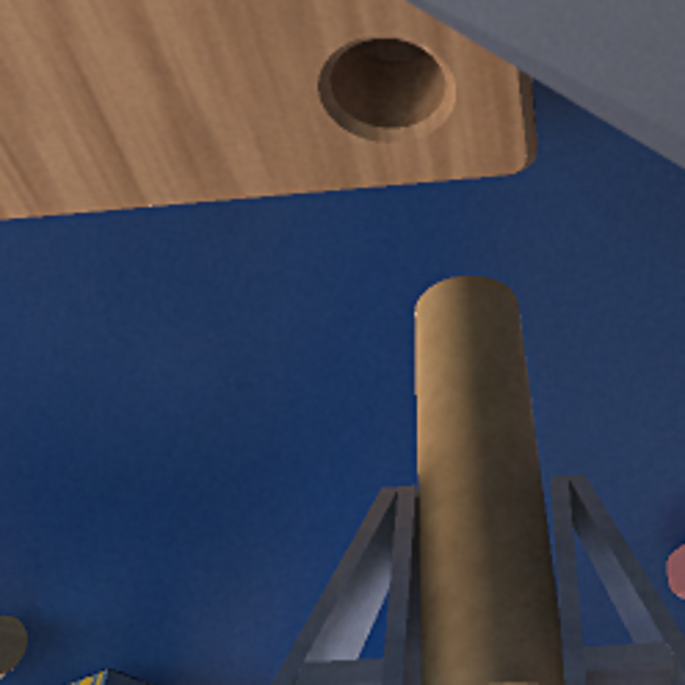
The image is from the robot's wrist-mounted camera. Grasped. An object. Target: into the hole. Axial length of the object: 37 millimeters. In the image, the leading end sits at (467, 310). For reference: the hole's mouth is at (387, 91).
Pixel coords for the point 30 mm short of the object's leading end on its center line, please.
(489, 611)

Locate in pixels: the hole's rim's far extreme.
(386, 135)

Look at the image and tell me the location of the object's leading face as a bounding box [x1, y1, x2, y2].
[415, 275, 518, 343]

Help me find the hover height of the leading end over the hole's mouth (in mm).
8 mm

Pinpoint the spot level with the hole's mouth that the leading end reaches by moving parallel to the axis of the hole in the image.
(467, 249)

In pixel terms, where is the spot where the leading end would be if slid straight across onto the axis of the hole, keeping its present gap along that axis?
(380, 150)

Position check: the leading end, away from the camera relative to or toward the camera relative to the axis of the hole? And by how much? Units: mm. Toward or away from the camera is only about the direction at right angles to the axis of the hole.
Away, 22 mm

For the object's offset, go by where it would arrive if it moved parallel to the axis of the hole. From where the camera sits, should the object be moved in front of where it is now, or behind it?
in front

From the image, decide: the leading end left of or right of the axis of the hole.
Right

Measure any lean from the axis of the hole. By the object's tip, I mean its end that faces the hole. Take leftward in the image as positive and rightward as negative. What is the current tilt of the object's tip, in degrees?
3.7°

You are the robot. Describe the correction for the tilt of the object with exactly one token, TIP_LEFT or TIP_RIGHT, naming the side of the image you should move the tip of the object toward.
TIP_RIGHT
